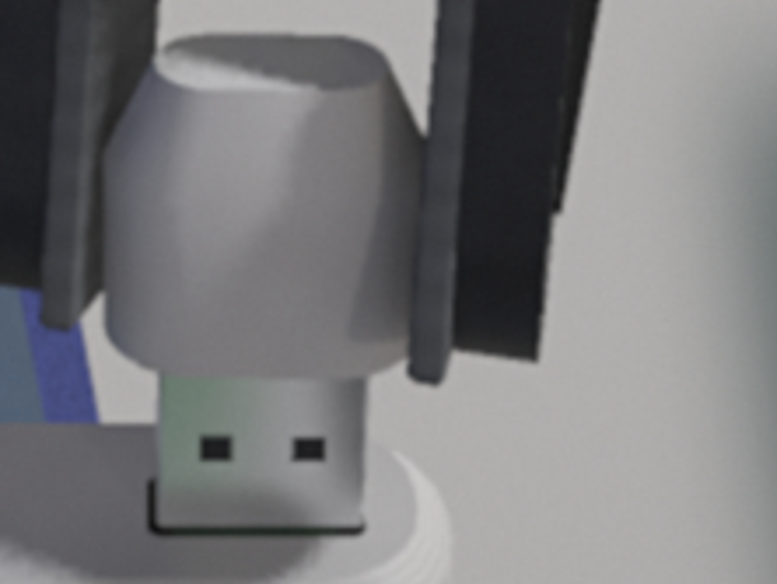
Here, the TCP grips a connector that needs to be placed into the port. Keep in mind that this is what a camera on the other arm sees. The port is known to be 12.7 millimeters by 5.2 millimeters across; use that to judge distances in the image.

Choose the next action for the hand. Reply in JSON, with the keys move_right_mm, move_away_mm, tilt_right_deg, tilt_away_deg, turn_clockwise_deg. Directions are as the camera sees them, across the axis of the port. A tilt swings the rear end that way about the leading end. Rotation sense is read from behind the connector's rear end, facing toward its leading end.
{"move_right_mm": -0.1, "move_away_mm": 0.0, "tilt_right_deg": 0, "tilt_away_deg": 0, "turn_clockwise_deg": 0}

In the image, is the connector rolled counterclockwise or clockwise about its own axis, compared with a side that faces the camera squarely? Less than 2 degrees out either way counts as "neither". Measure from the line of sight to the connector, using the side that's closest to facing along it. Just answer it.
Counterclockwise

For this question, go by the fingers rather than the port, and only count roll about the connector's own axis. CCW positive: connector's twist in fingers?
+14°

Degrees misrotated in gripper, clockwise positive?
-14°

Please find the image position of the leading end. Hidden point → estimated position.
(257, 503)

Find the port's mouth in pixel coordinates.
(255, 505)

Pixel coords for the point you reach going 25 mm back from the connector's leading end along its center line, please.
(269, 133)

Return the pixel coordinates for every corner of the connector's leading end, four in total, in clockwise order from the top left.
(155, 477), (355, 478), (363, 529), (156, 529)

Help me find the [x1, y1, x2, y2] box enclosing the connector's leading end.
[155, 477, 363, 529]

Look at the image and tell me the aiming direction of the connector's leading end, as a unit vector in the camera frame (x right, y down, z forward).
[-0.01, 0.93, 0.37]

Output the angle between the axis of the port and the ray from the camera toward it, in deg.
50 degrees

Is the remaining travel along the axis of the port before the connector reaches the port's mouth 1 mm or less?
Yes

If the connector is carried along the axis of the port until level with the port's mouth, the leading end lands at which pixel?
(257, 505)

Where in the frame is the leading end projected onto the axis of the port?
(255, 503)

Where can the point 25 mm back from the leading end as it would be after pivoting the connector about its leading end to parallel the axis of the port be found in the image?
(266, 133)
